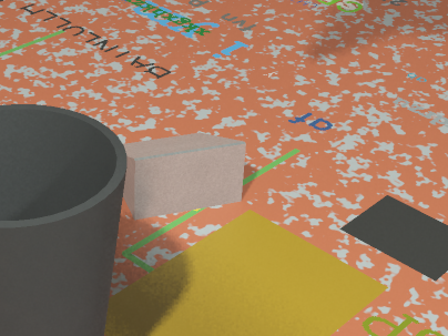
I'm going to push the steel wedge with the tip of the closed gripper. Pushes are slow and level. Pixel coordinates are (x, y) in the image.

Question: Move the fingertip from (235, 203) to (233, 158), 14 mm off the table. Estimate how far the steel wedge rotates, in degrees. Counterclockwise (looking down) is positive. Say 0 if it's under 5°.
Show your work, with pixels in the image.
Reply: In the image, it goes mostly up.
The center of mass is at (175, 166). Projected to the push's height, it's at (175, 161).
The push's line passes right of the center of mass.
Pushing up, right of the center of mass, turns it counterclockwise.
Answer: 26
